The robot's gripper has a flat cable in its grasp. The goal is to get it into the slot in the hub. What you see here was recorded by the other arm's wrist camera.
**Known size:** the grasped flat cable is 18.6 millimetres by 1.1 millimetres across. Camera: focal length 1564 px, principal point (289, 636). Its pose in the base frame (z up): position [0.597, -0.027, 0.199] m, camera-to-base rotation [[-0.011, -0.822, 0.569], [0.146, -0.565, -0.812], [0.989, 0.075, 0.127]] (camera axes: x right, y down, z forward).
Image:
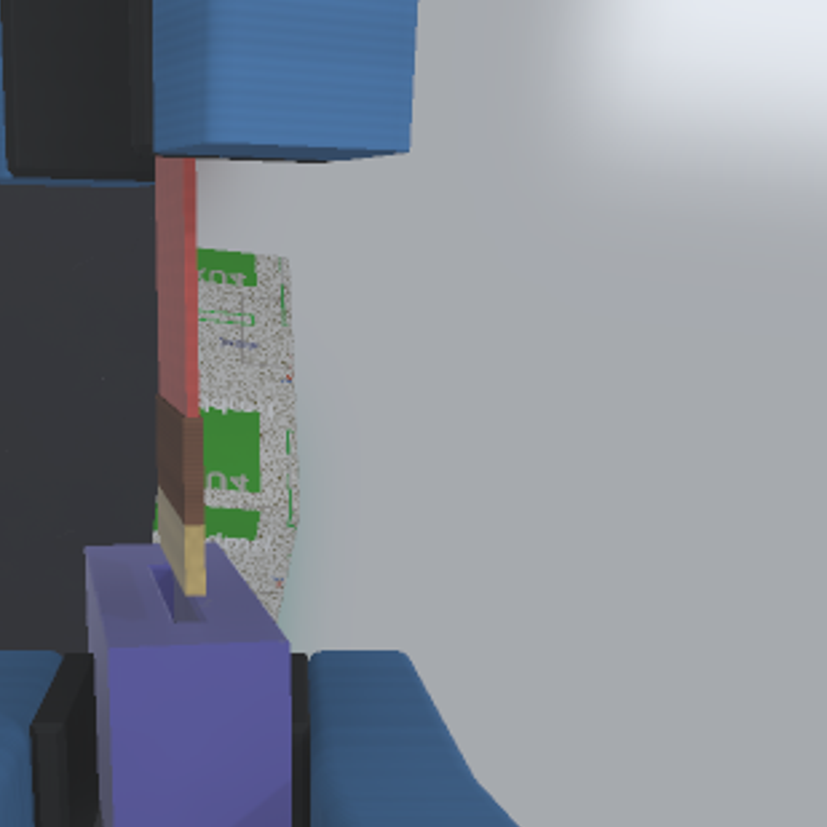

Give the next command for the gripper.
Shift the flat cable 4.0 mm away from the camera. Then push it straight in.
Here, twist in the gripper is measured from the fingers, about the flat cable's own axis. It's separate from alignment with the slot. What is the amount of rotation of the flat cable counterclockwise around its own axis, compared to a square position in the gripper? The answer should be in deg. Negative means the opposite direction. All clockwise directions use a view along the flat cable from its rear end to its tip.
-20
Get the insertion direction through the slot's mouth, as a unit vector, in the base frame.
[-0.67, -0.73, 0.11]
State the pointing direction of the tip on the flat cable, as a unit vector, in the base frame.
[-0.67, -0.73, 0.10]
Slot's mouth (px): (174, 590)
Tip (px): (180, 566)
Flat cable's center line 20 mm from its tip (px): (174, 235)
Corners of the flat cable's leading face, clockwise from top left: (158, 542), (175, 542), (205, 595), (185, 595)
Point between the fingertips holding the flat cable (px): (162, 169)
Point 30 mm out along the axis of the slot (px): (162, 106)
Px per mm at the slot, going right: 15.4
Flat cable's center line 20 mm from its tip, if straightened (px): (172, 235)
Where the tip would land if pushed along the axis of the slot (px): (180, 602)
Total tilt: 0°
